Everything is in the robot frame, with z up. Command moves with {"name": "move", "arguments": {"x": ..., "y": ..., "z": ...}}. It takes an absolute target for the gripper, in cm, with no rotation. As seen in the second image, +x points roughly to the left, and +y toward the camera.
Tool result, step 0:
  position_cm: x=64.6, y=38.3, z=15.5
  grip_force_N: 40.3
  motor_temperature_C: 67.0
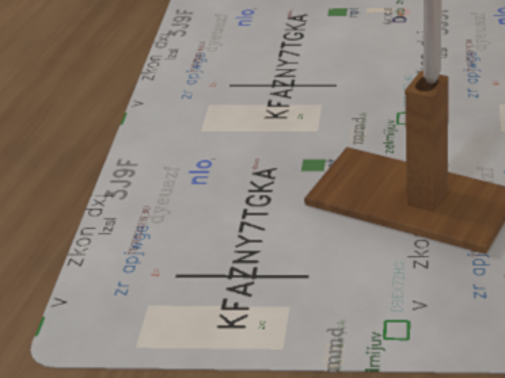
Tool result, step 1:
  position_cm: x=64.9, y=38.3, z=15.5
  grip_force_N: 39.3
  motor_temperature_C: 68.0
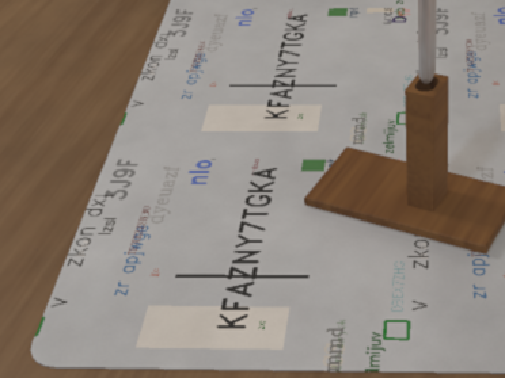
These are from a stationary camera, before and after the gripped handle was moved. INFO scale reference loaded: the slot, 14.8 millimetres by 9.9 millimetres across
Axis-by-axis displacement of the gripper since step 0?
x=0.3, y=0.0, z=0.0
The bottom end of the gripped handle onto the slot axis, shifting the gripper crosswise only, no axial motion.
{"name": "move", "arguments": {"x": 64.9, "y": 38.3, "z": 15.5}}
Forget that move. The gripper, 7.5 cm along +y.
{"name": "move", "arguments": {"x": 64.9, "y": 45.8, "z": 15.5}}
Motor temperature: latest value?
68.0 C
